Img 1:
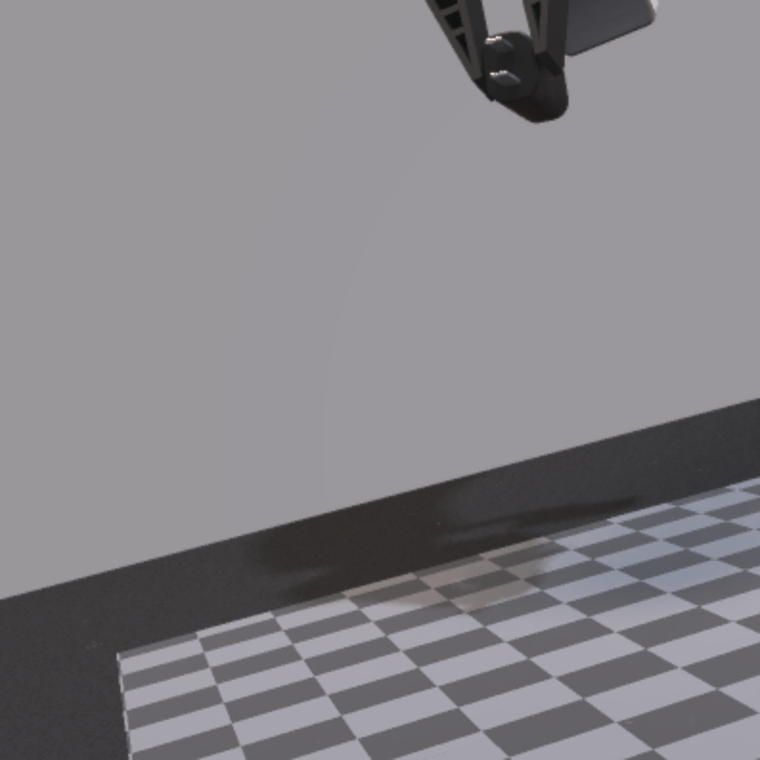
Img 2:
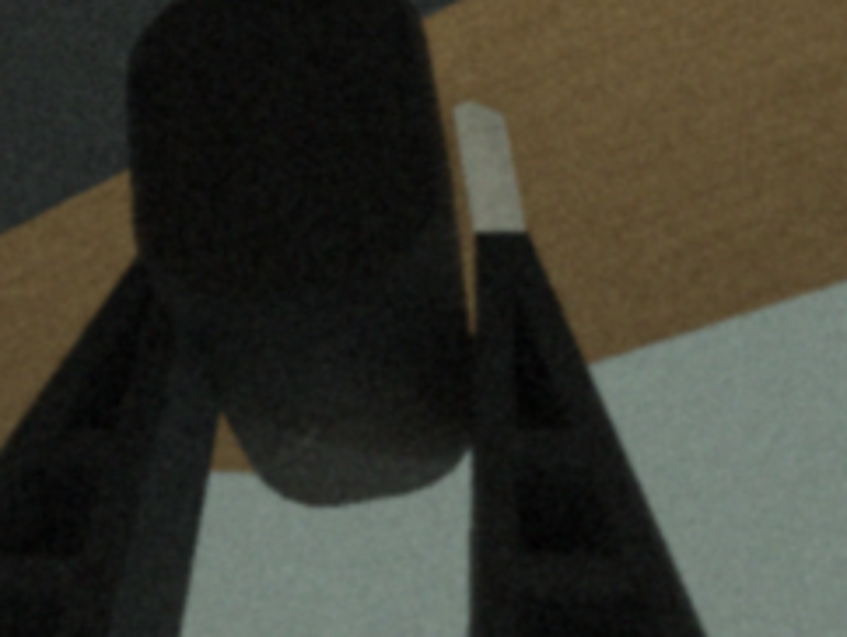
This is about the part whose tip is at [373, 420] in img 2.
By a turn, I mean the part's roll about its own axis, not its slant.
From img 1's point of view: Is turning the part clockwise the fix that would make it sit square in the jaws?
No
